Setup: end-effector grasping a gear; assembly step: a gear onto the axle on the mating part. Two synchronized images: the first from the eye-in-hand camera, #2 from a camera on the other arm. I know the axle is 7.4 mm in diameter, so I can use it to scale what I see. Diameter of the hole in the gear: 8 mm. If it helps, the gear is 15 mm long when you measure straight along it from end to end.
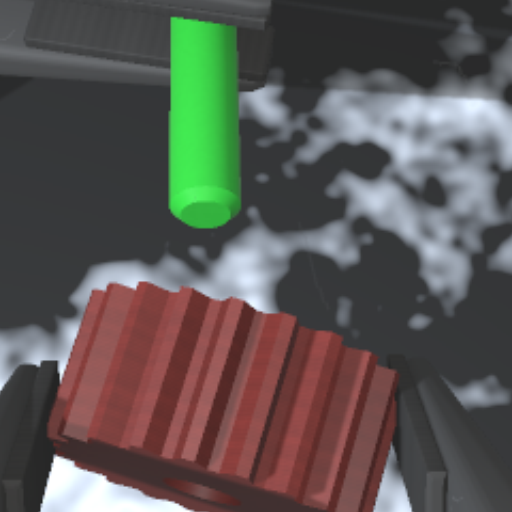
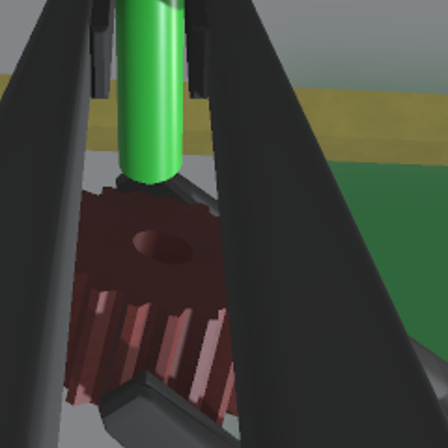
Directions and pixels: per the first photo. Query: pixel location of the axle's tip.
x=205, y=215
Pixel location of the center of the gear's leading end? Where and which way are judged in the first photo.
x=246, y=347
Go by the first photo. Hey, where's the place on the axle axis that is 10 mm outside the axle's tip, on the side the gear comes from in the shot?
x=206, y=299
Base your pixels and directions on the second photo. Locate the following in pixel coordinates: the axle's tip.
x=150, y=168
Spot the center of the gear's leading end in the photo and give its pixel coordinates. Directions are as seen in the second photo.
x=163, y=247
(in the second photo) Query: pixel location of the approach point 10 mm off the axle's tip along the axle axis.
x=150, y=231
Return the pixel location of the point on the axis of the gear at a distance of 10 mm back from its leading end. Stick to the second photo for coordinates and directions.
x=146, y=318
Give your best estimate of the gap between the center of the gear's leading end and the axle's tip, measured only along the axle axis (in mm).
16
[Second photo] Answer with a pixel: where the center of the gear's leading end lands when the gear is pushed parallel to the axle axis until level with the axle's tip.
x=163, y=146
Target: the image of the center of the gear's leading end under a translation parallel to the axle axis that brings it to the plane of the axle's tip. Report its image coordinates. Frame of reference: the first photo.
x=242, y=206
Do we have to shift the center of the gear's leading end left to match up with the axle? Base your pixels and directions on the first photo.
Yes
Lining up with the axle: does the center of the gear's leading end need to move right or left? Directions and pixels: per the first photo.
Left
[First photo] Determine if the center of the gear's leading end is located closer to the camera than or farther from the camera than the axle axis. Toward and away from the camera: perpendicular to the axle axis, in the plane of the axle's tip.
Closer
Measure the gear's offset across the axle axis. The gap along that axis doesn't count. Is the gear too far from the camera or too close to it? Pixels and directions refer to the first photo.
Too close to the camera, by 2 mm.
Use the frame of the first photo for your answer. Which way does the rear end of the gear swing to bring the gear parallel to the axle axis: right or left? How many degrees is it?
18° right
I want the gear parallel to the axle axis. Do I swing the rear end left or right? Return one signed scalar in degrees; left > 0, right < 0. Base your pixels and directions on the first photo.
-18
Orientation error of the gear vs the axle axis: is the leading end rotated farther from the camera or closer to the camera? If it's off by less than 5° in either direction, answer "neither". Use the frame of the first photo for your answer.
Closer
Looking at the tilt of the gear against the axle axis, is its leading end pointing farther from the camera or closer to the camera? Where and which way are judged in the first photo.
Closer
